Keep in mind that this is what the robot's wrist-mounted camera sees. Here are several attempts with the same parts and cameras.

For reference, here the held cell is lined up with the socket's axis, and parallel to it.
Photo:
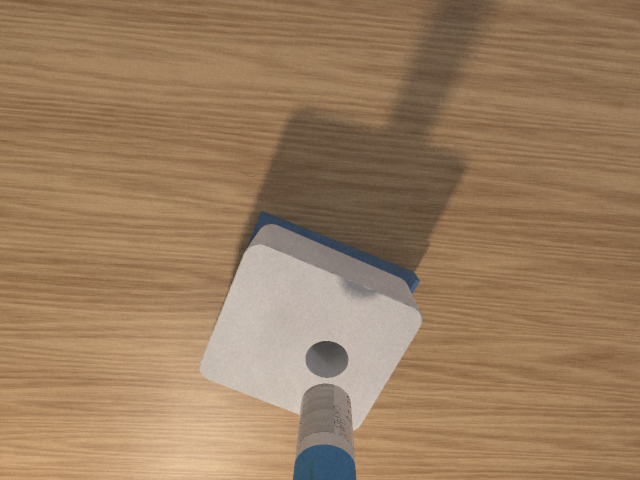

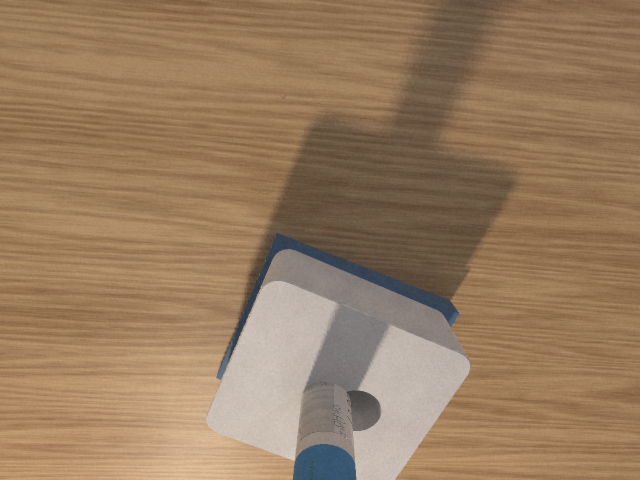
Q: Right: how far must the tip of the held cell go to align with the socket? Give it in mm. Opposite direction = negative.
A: 11.0
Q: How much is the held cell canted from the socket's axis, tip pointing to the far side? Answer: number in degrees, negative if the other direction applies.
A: 0
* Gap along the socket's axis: 0.6 mm

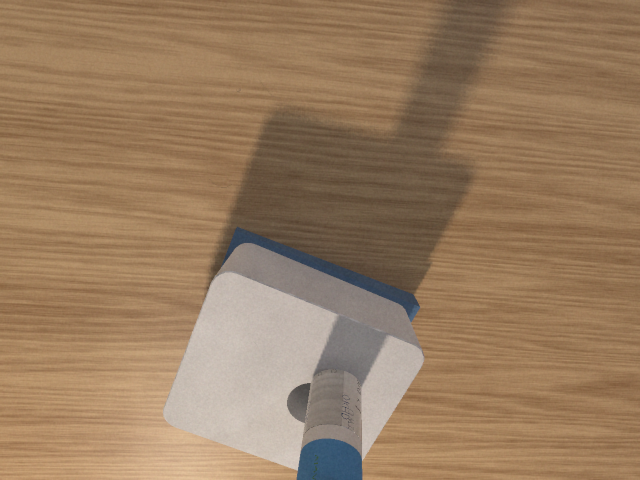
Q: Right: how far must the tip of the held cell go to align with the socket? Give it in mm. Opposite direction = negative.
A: -8.6
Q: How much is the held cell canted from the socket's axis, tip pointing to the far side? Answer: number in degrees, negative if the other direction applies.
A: -8
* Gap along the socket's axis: 1.5 mm

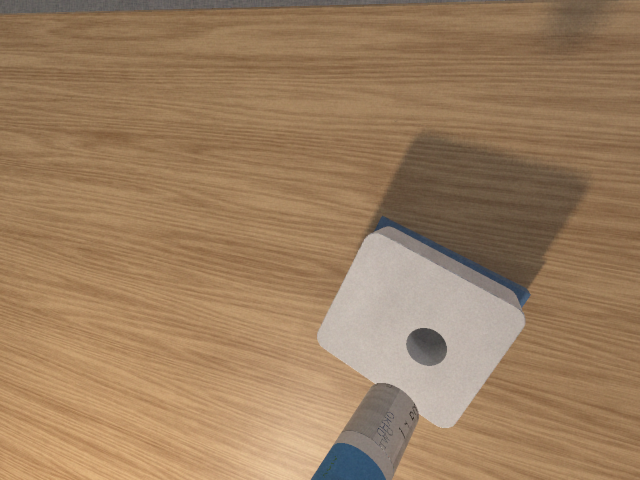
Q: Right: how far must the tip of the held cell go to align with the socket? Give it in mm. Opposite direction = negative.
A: 5.3
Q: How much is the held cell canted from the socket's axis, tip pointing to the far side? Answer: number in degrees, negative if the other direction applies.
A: -17
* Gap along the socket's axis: 55.9 mm

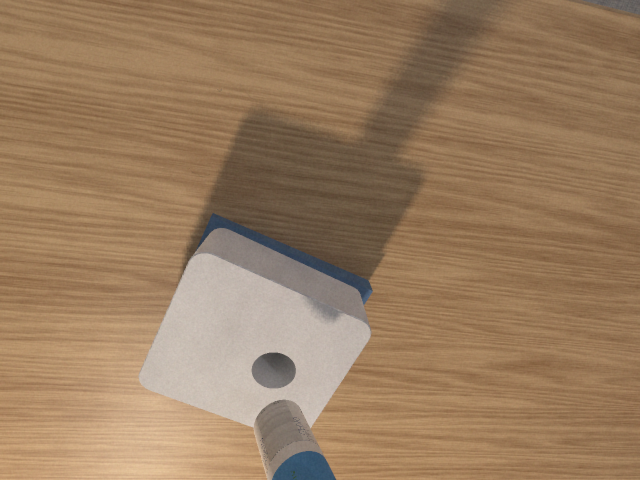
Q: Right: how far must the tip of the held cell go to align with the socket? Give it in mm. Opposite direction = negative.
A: -3.8
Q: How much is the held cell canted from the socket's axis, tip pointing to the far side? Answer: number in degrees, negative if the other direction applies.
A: 11
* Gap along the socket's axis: 24.0 mm

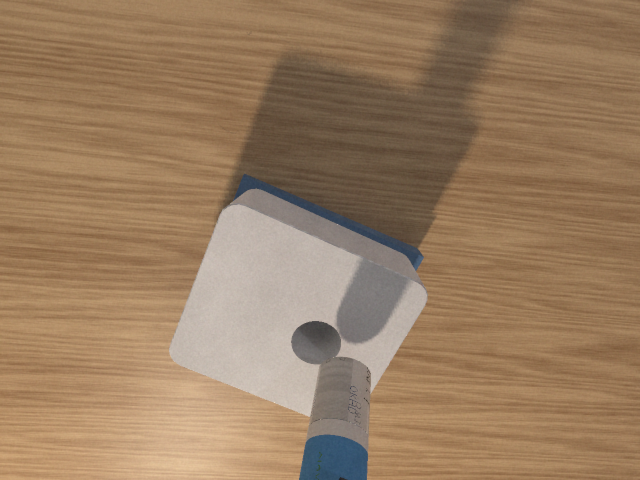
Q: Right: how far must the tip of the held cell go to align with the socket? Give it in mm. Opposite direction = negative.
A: -10.4
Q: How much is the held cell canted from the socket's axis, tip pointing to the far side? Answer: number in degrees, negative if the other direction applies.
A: -18
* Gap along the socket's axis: 11.4 mm

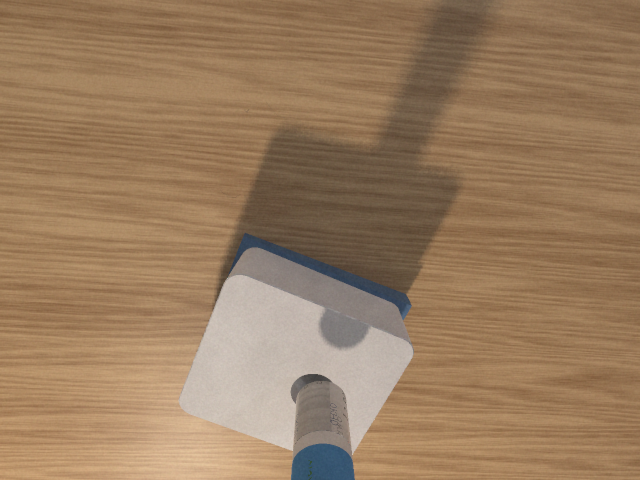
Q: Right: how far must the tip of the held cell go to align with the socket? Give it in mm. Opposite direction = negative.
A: -3.1
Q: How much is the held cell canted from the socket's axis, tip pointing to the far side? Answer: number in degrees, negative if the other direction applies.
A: -1
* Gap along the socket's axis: 14.2 mm

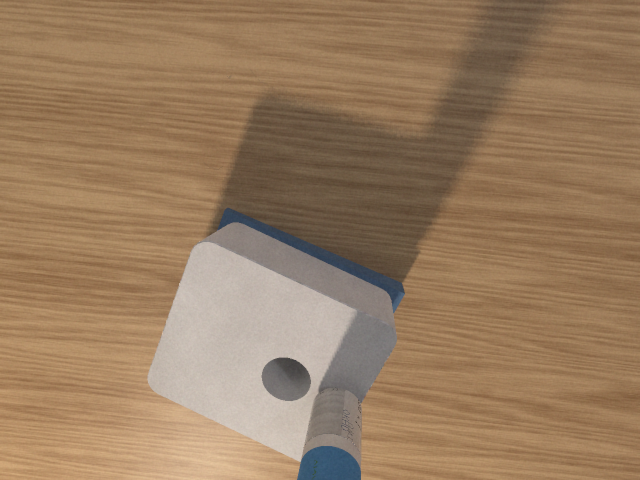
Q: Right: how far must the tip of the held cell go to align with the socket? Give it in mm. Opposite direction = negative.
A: -20.8
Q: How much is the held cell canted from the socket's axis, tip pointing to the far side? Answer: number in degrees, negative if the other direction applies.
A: 0
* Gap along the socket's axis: 2.5 mm
